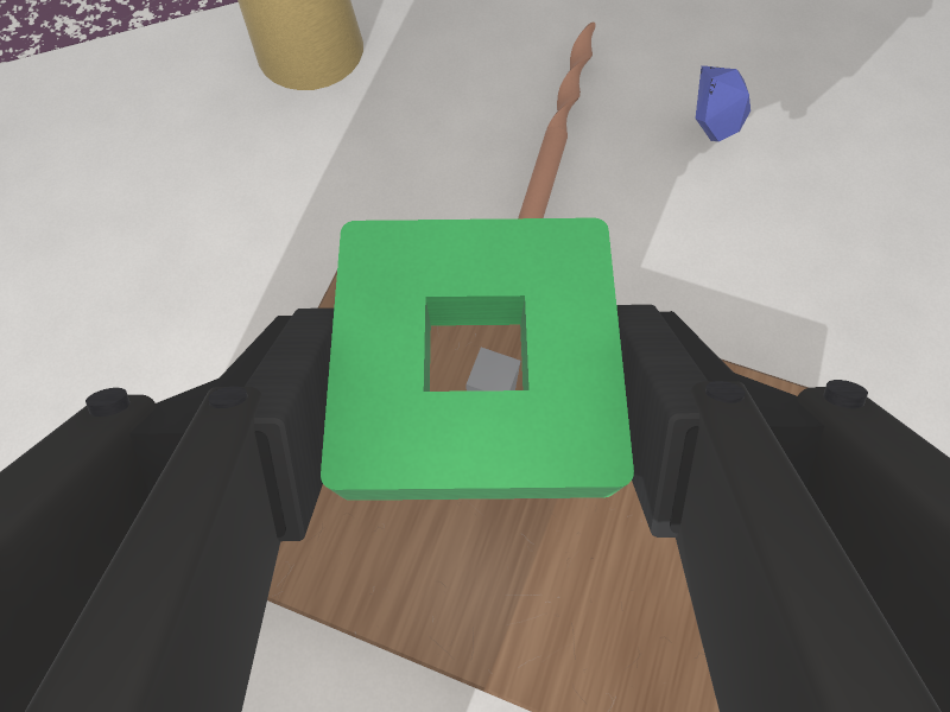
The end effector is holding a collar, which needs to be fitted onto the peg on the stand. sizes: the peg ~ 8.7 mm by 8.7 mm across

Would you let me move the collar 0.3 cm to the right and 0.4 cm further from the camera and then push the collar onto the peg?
No. Twist the collar 21 deg clockwise, as seen from its top. Then make that move, and push it straight on.
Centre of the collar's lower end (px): (476, 367)
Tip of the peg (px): (493, 372)
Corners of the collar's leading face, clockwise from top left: (354, 255), (595, 252), (618, 497), (336, 500)
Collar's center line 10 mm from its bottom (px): (475, 346)
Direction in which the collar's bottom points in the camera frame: [0.01, 0.36, 0.93]
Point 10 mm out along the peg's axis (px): (494, 354)
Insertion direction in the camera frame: [0.01, 0.36, 0.93]
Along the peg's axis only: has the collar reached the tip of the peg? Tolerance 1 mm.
No
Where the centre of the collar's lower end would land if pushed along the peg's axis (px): (476, 389)
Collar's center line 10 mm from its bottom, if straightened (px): (475, 346)
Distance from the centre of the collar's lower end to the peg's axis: 0.5 cm
